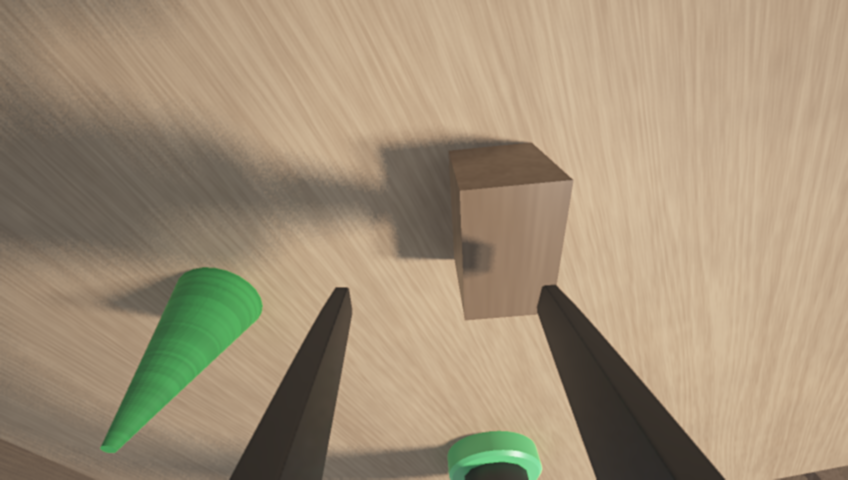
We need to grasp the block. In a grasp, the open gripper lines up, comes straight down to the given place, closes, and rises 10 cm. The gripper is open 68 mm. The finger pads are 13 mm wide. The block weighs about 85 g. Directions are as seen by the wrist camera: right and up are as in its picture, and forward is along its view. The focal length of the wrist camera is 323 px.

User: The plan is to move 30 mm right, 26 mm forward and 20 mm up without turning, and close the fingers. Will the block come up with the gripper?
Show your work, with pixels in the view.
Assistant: Open fingertips: (432, 243) and (585, 241)
Their height above the table: 42 mm
Way in: clear.
The fingers overlap it by 9 mm from their tips.
Width at the pads: 42 mm
Once gripped, the pads press on it about 5° from head-on.
Weight: about 85 g
Center of mass: (498, 229), 4 mm horizontally from the middle of where it's gripped
The pads can hold that.
Answer: Yes.

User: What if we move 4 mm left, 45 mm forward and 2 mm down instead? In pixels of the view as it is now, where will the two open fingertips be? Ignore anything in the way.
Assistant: (362, 287) and (498, 285)

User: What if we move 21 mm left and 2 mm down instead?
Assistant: (291, 305) and (480, 302)

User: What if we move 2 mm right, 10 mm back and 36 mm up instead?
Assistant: (350, 194) and (556, 193)

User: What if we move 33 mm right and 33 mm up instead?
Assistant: (442, 206) and (629, 205)

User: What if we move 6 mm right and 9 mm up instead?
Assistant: (368, 272) and (556, 271)

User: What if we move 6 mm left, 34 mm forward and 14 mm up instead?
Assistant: (355, 256) and (501, 254)

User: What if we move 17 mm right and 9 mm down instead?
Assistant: (397, 324) and (585, 321)

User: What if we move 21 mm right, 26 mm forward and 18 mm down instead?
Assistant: (413, 328) and (566, 326)
